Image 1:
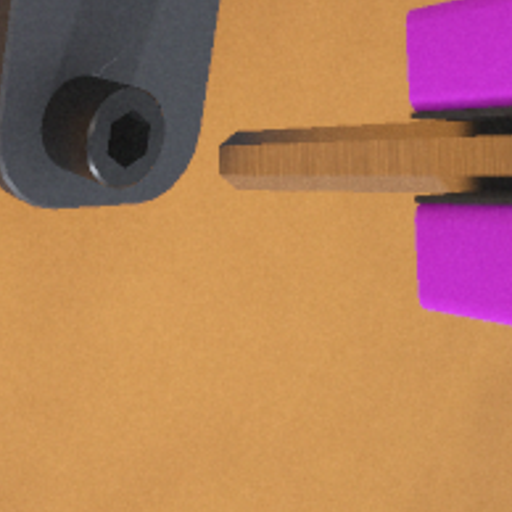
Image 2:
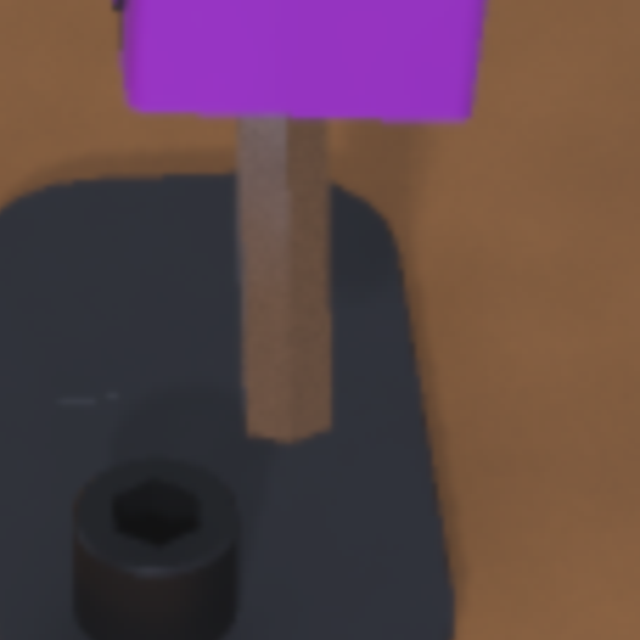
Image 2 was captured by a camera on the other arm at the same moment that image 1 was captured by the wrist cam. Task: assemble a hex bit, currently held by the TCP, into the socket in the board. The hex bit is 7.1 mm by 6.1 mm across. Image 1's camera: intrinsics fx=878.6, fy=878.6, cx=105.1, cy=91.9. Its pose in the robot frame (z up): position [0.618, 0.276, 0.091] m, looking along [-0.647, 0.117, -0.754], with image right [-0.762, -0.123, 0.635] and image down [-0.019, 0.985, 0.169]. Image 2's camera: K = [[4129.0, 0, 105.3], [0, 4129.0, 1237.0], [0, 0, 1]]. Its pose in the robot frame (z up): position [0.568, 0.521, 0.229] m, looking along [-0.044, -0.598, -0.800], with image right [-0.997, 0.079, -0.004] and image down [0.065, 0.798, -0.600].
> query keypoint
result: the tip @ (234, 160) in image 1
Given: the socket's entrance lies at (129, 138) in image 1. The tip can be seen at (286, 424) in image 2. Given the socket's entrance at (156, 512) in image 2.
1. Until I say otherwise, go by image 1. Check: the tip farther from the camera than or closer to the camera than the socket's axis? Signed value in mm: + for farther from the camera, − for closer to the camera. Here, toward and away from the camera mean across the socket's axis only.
9
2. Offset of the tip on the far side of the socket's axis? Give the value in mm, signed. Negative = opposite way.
9
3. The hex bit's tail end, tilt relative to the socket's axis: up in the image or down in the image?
Up
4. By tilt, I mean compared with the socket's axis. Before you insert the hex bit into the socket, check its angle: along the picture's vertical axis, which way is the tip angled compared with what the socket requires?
Down
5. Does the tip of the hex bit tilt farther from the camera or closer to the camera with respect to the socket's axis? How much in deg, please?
Farther, 4.2°
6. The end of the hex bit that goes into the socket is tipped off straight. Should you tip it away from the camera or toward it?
toward
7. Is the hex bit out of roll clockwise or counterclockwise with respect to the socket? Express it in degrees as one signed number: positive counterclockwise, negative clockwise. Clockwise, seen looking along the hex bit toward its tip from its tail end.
0.0
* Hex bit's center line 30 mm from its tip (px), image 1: (471, 156)
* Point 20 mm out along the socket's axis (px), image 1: (254, 178)
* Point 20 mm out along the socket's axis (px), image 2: (157, 304)
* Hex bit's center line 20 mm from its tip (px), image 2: (283, 168)
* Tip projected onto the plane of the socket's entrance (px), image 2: (282, 514)
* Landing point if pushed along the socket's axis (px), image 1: (182, 145)
